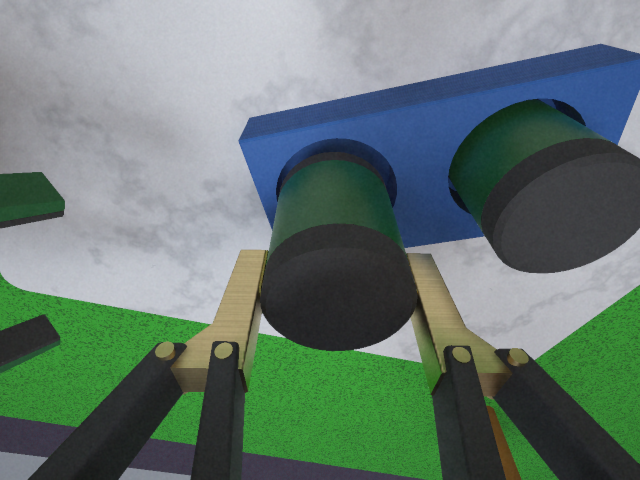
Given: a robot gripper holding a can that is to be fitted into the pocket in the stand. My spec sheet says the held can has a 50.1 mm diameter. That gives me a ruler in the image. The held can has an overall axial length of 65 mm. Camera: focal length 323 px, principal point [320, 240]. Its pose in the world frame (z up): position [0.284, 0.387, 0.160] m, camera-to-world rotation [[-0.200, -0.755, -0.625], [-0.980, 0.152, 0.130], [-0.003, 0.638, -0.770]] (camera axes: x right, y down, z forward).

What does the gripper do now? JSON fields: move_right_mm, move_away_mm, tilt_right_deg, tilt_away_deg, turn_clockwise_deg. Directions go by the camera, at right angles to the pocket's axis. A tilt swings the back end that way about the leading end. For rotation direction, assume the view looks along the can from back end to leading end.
{"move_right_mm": 1.8, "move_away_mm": -1.0, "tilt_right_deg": 0, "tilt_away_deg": 0, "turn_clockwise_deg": 0}
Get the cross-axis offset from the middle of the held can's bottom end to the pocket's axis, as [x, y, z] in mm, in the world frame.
[0.8, -1.9, 0.0]
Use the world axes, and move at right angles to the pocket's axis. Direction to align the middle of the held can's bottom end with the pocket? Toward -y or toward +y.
-y
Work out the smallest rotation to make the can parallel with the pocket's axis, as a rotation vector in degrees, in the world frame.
[0, 0, 0]
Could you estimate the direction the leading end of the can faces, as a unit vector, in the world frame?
[0.00, 0.00, -1.00]
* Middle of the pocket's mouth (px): [336, 196]
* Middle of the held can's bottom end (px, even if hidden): [332, 200]
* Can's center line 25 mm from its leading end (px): [334, 233]
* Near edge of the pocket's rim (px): [333, 138]
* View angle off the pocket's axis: 32°
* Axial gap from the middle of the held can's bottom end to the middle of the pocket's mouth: 1.3 mm
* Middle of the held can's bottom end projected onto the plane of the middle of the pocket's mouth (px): [332, 198]
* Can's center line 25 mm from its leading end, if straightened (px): [334, 233]
